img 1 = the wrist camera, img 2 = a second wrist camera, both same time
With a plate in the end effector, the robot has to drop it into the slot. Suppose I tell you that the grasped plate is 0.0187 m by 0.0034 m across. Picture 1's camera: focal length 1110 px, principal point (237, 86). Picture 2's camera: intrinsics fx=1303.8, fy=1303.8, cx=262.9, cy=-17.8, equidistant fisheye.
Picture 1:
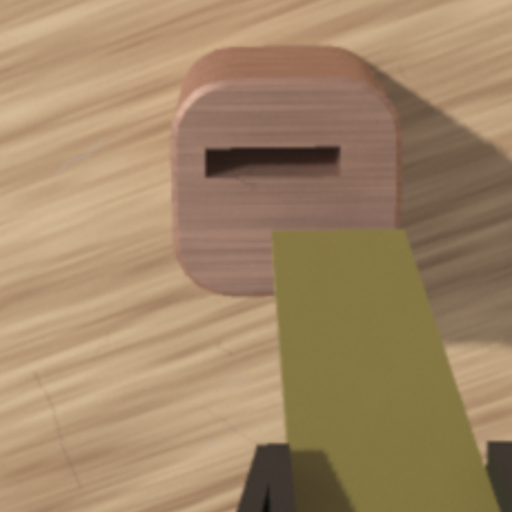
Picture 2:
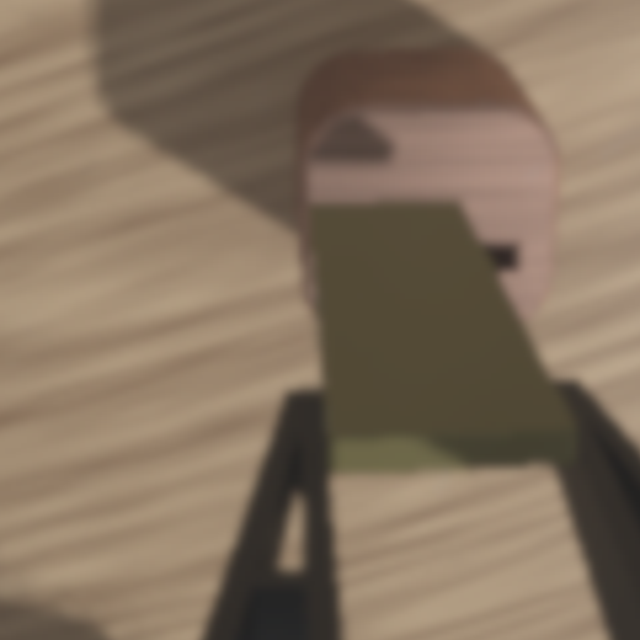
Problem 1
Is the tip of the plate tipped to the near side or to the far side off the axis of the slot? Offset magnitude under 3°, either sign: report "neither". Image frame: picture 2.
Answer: Far side

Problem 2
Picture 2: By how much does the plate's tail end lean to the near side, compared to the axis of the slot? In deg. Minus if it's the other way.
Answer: +6

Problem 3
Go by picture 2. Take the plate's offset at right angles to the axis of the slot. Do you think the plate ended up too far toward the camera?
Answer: Yes

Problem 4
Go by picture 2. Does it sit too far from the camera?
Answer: No.

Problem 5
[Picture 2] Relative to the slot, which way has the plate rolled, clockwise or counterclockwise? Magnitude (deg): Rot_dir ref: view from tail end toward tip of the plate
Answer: 0°
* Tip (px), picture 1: (337, 239)
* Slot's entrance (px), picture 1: (272, 162)
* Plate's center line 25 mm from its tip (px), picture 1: (355, 331)
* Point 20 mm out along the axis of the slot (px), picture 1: (277, 204)
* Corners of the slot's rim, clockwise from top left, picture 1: (204, 147), (341, 146), (340, 176), (205, 177)
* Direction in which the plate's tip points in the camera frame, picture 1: [0.00, -0.31, 0.95]
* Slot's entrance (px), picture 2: (445, 259)
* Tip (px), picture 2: (384, 213)
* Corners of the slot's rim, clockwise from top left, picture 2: (370, 245), (520, 241), (518, 272), (369, 277)
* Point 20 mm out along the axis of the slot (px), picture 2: (467, 328)
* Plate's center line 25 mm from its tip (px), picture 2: (403, 278)
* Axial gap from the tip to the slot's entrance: 0.7 cm
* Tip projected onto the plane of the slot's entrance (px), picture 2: (379, 193)
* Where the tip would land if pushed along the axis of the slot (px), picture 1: (333, 223)

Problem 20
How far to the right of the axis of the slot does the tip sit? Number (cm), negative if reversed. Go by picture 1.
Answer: +0.7
